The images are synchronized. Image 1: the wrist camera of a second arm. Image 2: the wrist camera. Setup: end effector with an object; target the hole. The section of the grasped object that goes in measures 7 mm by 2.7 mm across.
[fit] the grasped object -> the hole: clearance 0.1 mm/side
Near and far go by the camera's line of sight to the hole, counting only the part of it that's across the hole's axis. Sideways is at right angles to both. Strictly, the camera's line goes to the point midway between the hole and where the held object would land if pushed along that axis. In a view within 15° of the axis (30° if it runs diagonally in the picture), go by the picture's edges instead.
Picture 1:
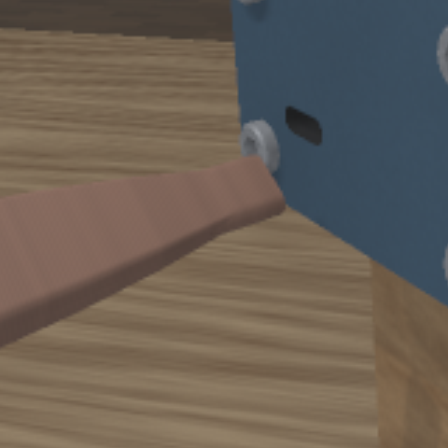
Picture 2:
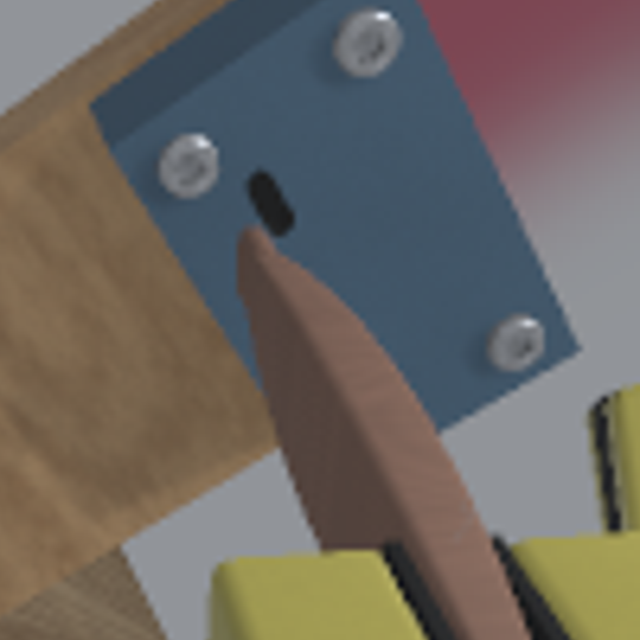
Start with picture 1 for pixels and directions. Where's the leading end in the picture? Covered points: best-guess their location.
x=268, y=183
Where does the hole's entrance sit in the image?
x=303, y=125
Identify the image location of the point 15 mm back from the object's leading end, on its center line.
x=124, y=229
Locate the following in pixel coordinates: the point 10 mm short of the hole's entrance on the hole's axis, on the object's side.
x=212, y=150
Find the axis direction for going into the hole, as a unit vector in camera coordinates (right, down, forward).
[0.79, -0.18, 0.58]
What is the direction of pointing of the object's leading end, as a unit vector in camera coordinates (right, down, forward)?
[0.79, -0.19, 0.58]
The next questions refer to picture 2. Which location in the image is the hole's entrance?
x=270, y=203
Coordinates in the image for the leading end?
x=249, y=260
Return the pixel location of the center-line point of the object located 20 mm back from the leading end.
x=296, y=347
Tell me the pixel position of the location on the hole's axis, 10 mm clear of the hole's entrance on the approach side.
x=294, y=239
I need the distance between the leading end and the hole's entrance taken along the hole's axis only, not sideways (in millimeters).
5.1
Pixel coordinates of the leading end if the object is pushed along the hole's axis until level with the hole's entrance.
x=239, y=241
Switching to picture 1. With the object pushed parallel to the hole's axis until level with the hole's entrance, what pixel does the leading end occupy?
x=313, y=169
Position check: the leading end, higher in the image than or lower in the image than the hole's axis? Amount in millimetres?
4.5 mm lower
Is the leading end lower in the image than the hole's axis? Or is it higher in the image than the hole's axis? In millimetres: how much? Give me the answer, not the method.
4.5 mm lower
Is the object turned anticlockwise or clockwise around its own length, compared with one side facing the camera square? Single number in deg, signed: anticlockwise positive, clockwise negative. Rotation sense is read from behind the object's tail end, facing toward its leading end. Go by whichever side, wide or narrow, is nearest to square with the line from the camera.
31
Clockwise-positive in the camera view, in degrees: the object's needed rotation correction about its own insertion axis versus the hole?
-32°
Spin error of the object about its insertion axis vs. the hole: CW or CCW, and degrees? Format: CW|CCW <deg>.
CW 32
